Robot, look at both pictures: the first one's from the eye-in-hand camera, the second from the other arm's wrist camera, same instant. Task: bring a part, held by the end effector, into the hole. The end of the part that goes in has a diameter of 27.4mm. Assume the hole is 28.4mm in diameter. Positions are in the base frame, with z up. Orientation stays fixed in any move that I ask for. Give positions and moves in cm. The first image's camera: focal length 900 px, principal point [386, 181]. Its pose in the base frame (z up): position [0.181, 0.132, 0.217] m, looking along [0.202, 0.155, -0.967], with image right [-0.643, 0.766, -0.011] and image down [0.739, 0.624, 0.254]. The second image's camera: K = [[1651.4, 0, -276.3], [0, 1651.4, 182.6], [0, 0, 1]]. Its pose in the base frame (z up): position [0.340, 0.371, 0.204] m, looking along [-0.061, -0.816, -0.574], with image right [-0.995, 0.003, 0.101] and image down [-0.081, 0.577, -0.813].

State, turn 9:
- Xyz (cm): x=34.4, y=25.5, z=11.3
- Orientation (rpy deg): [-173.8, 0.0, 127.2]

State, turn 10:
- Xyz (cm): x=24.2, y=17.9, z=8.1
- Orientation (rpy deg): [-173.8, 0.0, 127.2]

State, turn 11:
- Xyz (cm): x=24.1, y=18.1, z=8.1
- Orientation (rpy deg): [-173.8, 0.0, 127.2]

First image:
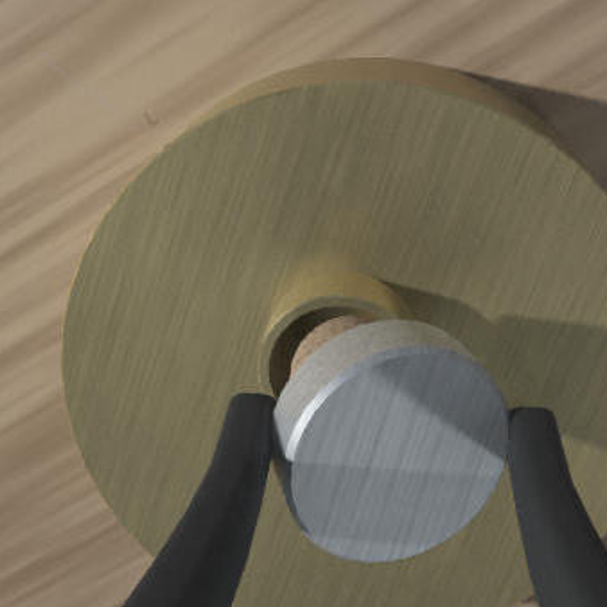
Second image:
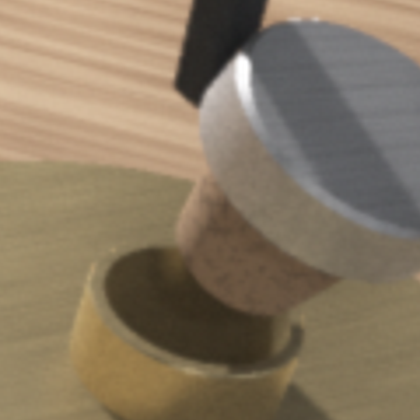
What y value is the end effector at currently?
18.1
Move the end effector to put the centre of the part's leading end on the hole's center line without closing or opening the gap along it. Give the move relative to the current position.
x=0.5, y=0.2, z=0.0
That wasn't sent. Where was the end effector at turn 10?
x=24.2, y=17.9, z=8.1
